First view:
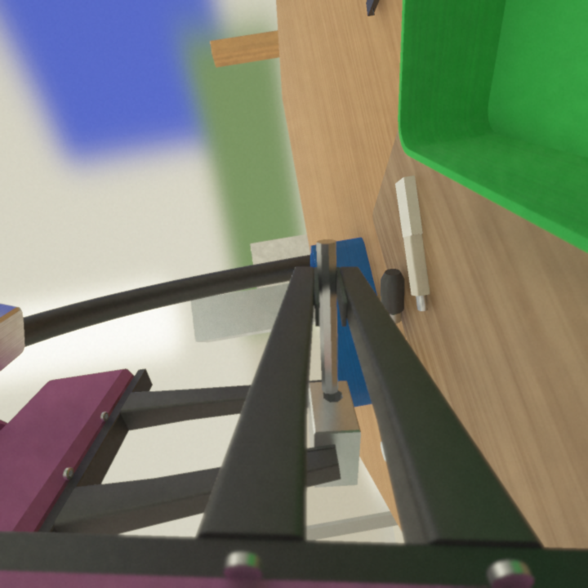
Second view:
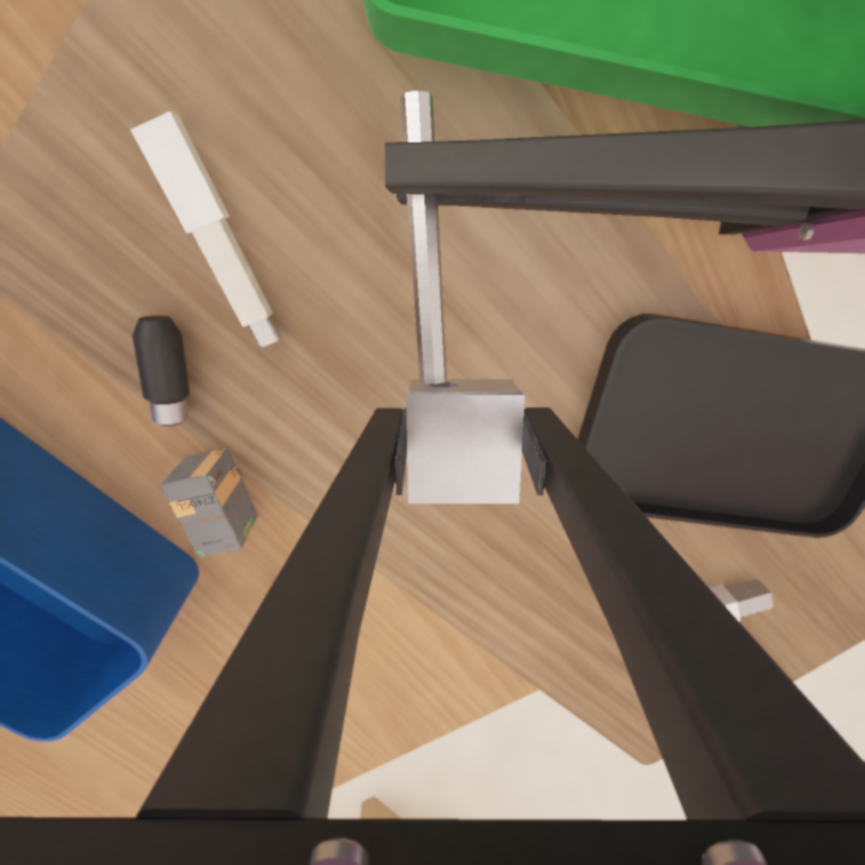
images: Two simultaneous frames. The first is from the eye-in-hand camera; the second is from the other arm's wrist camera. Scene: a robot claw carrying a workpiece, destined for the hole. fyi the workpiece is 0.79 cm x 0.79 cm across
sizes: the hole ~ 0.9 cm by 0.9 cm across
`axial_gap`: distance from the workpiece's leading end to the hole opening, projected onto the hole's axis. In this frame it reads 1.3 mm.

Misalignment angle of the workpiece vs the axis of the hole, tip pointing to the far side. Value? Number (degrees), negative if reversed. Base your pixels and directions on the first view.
-3
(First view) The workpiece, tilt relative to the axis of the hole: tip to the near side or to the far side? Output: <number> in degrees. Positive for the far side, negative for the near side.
-3
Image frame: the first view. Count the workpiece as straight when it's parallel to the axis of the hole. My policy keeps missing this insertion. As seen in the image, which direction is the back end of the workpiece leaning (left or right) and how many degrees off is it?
Left, 2 degrees
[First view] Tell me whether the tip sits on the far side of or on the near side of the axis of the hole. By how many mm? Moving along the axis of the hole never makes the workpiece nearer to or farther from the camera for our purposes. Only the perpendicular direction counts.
far side, 3.2 mm
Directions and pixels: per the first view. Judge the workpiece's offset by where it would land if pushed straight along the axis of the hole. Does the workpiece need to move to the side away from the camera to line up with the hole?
No
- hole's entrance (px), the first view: (332, 395)
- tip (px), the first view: (330, 388)
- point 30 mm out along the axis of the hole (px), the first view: (333, 344)
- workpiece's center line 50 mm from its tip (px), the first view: (327, 297)
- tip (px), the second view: (433, 380)
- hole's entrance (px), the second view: (444, 384)
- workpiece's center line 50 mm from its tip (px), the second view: (422, 203)
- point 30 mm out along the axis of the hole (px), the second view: (444, 283)
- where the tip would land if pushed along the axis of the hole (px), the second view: (433, 385)
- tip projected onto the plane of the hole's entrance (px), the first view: (330, 390)
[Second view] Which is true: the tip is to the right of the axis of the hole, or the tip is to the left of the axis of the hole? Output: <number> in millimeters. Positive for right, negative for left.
-3.4
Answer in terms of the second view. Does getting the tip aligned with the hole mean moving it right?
yes
